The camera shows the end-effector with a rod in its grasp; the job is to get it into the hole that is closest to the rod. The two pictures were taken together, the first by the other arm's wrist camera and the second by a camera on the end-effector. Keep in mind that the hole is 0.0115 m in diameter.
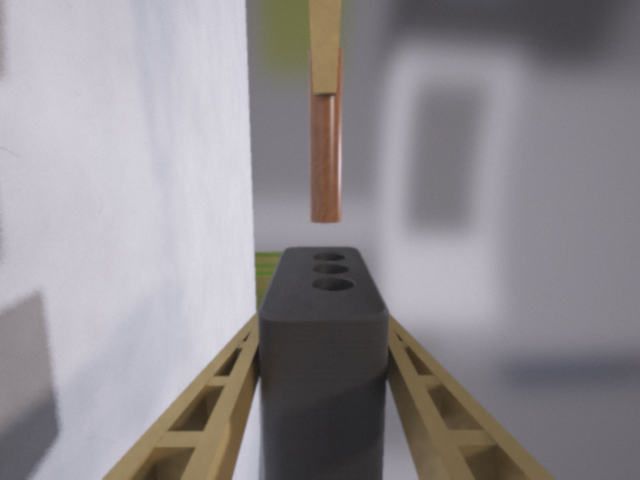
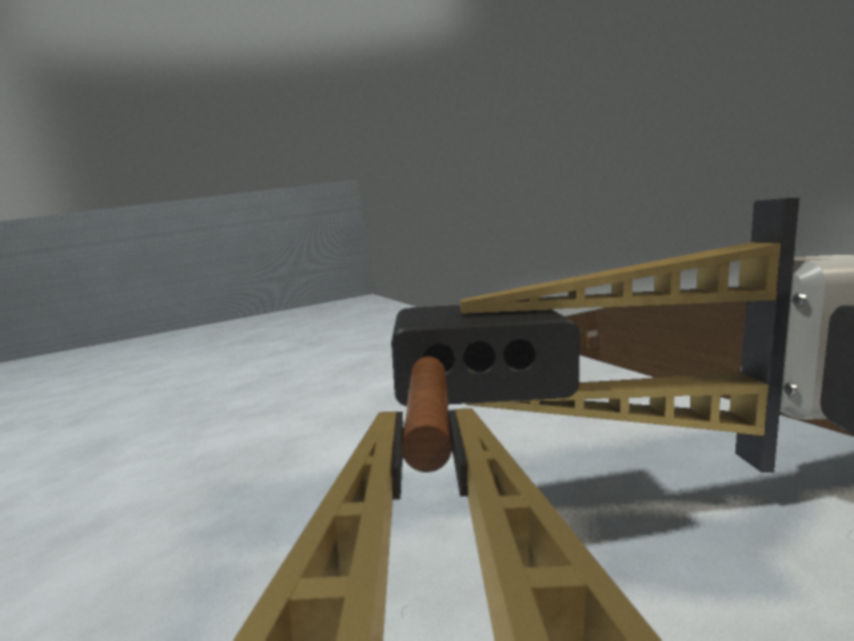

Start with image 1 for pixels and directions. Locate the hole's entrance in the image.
x=329, y=256
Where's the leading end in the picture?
x=325, y=221
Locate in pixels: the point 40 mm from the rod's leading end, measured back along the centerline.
x=325, y=103
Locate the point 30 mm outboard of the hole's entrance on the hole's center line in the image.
x=329, y=169
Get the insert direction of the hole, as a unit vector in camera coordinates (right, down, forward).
[0.00, 0.98, 0.20]
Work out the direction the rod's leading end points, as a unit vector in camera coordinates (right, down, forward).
[0.00, 0.99, 0.17]
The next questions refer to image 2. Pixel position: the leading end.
x=428, y=373
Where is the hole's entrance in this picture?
x=438, y=359
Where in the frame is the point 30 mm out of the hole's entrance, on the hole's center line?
x=444, y=386
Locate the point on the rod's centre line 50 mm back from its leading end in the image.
x=426, y=437
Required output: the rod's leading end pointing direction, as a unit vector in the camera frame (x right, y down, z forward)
[0.01, -0.19, 0.98]
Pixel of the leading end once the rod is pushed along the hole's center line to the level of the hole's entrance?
x=427, y=363
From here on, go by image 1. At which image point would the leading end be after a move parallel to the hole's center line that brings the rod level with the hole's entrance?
x=325, y=253
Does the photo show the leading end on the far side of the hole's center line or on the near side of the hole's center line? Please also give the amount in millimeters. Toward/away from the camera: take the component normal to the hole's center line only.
Far side, 4.1 mm
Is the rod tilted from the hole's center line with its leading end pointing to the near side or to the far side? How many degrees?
Near side, 2°
